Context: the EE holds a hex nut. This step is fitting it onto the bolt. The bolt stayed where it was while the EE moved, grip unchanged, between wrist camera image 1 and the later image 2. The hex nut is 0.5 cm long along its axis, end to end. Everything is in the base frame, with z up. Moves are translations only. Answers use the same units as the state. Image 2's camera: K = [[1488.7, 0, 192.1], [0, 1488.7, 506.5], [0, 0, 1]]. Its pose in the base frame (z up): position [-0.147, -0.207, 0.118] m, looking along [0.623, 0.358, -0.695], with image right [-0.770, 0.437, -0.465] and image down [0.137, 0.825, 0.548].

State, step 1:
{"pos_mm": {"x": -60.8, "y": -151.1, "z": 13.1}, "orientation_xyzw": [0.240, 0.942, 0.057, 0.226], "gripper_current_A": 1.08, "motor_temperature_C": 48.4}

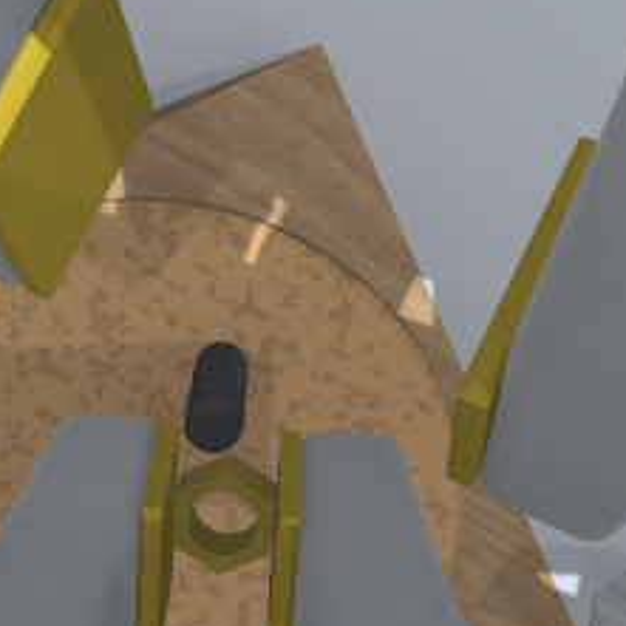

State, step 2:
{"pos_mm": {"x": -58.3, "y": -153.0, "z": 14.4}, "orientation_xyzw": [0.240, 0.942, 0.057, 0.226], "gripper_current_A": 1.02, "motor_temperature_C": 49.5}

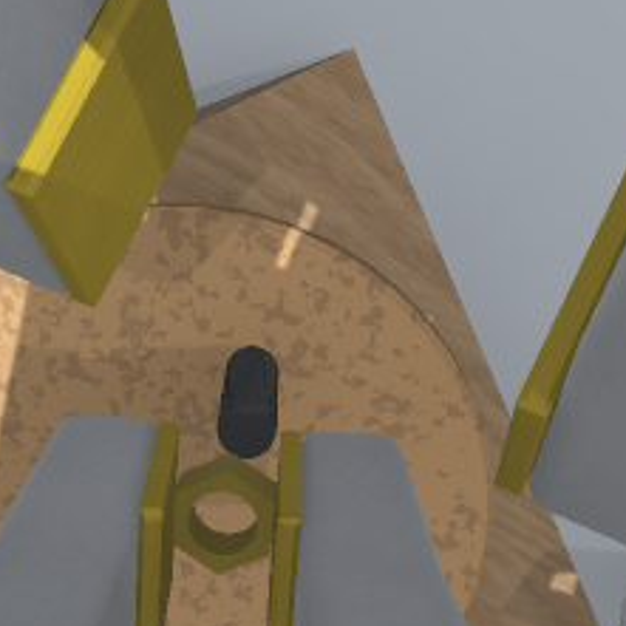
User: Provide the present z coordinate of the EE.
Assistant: 14.4
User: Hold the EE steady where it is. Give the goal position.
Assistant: {"x": -58.3, "y": -153.0, "z": 14.4}
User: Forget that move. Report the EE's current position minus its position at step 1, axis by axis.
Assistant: {"x": 2.5, "y": -1.9, "z": 1.3}
